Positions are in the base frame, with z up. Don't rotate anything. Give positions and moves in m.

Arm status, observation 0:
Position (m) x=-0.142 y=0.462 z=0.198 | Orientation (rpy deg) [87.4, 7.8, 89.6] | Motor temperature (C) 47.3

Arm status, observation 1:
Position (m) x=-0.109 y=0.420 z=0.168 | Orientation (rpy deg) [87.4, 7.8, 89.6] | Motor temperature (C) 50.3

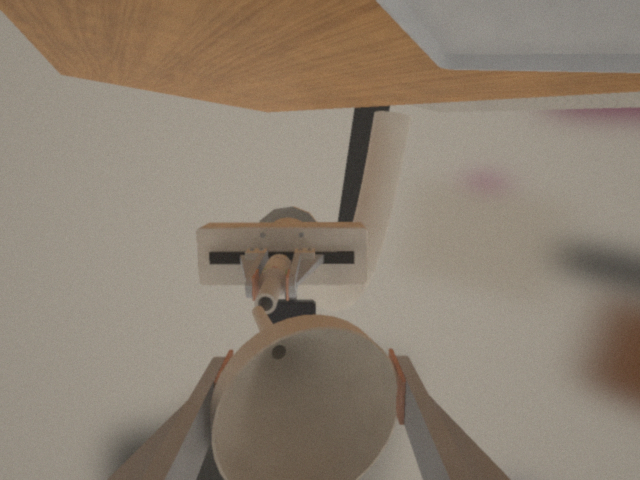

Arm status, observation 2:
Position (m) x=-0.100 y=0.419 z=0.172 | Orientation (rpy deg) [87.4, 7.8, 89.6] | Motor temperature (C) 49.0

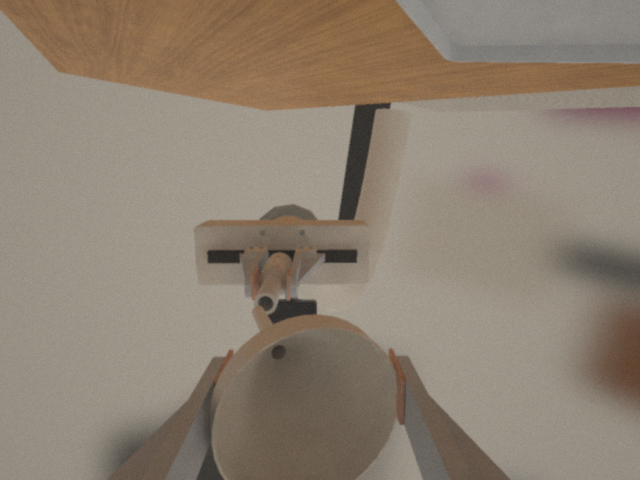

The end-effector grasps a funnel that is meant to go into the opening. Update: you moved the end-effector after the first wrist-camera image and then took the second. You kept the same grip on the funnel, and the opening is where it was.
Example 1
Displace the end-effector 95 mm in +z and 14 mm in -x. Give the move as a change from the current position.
x=-0.014 y=0.000 z=0.095

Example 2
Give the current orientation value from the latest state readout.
[87.4, 7.8, 89.6]

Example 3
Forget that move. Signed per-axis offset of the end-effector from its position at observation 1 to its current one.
x=0.009 y=-0.001 z=0.004
